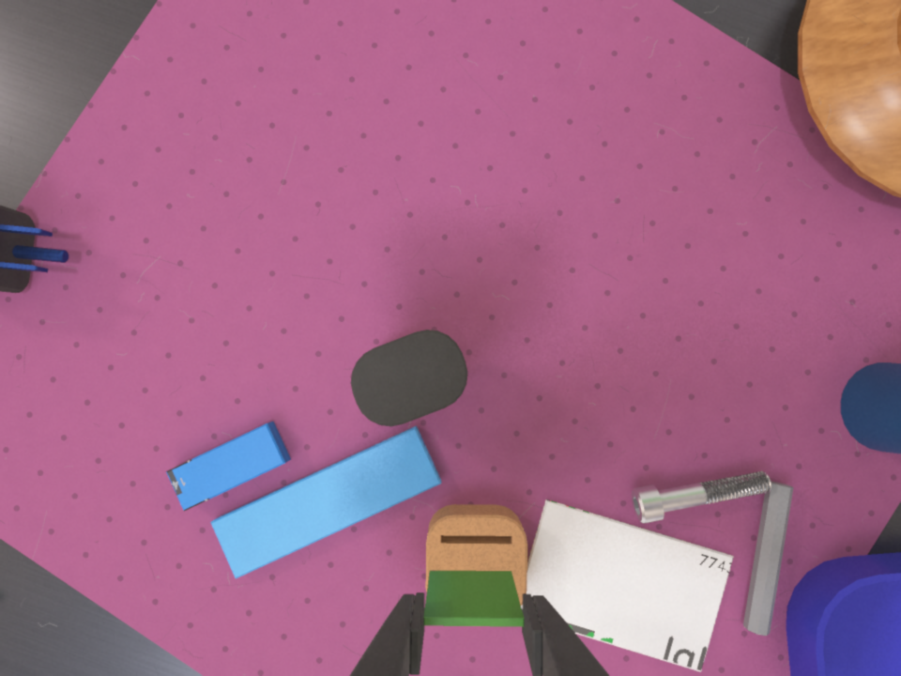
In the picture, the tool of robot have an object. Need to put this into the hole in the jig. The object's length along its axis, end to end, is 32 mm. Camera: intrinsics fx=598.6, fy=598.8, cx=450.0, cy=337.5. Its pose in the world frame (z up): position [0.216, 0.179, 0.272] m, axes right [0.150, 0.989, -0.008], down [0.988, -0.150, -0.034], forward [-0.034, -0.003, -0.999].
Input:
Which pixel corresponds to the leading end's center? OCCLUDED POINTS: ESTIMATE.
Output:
(470, 573)
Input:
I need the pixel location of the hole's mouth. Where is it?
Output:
(476, 539)
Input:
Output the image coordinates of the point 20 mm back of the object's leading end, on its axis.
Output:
(472, 601)
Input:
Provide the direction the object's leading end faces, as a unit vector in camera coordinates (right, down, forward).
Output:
[0.01, 0.03, 1.00]
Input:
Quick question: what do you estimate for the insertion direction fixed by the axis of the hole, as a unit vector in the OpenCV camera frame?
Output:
[0.01, 0.03, 1.00]
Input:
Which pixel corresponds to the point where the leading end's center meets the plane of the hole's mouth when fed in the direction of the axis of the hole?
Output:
(468, 540)
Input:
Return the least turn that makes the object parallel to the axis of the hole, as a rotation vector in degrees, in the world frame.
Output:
[0, 0, 0]
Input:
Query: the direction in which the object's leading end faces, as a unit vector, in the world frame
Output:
[0.00, 0.00, -1.00]
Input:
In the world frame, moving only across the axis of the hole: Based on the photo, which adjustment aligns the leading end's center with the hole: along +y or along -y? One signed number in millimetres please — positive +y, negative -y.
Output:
+2.8
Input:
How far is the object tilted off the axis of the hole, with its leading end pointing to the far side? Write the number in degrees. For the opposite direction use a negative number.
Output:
0.0
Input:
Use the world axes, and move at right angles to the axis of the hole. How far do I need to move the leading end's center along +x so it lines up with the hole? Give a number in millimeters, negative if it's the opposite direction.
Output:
+0.1
